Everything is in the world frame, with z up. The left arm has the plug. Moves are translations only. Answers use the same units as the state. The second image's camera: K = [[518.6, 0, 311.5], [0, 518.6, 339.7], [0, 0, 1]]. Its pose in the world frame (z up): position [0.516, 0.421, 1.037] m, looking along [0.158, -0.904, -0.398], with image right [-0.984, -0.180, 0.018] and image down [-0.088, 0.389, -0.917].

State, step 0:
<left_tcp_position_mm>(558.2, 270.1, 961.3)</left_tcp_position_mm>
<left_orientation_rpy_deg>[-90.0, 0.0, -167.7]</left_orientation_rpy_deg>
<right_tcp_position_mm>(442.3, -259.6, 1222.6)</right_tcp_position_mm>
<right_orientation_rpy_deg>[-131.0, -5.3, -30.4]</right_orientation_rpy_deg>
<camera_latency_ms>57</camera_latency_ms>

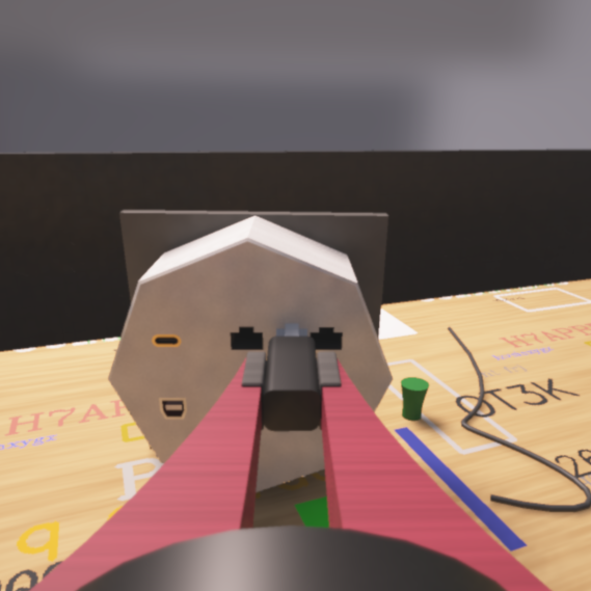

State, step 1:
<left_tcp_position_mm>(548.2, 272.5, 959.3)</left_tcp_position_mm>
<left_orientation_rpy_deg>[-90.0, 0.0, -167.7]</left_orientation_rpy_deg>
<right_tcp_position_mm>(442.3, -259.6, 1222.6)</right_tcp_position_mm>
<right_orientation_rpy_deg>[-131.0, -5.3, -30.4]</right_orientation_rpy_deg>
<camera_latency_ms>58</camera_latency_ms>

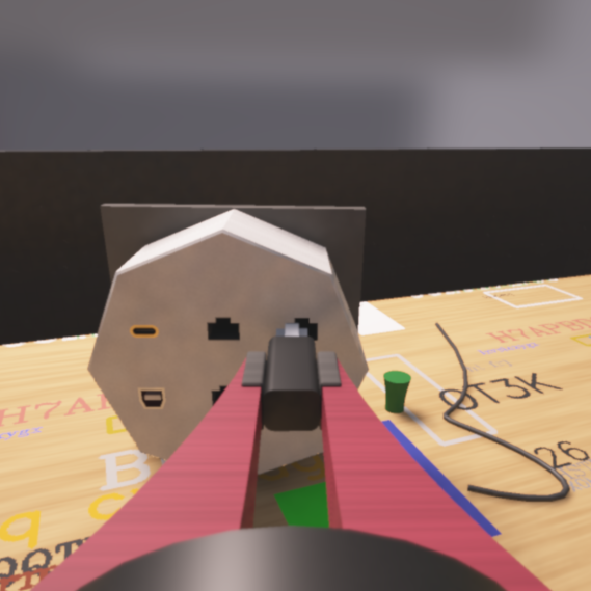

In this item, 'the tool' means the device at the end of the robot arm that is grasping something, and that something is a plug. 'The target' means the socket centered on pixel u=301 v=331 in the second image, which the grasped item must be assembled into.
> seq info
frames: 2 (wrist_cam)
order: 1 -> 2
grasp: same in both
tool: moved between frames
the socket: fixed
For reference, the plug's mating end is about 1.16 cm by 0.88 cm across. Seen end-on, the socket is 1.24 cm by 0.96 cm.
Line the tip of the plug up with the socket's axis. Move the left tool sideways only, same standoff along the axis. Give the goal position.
(544.4, 271.7, 959.3)
